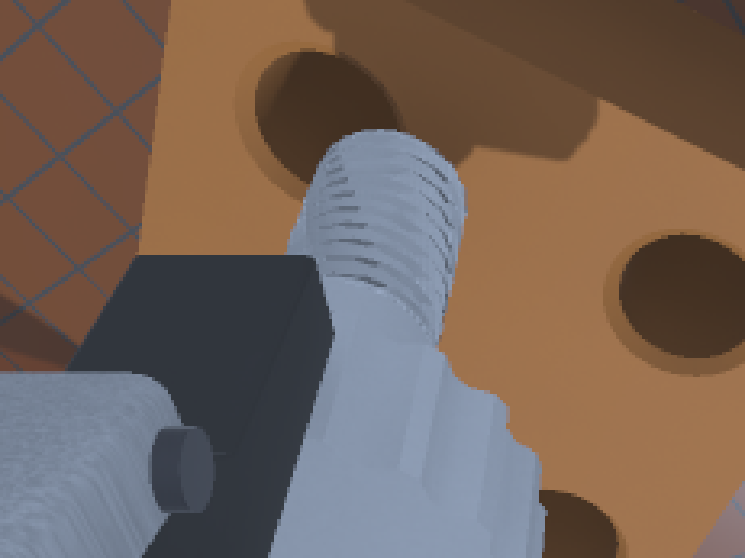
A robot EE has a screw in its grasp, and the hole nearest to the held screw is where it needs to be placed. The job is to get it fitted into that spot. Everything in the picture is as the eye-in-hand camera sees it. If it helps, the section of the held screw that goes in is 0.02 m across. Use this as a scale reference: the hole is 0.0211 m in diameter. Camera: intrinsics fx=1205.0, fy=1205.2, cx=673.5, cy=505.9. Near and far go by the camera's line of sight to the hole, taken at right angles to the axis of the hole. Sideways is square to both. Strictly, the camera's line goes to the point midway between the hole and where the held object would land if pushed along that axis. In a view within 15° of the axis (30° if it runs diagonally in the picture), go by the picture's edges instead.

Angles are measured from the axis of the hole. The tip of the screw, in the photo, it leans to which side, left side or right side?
left

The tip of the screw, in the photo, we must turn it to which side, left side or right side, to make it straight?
right
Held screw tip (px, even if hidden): (392, 193)
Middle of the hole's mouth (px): (322, 131)
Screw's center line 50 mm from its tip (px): (315, 466)
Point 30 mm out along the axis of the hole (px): (226, 240)
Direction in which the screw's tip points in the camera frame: [0.00, -0.74, 0.68]
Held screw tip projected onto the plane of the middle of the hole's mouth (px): (420, 154)
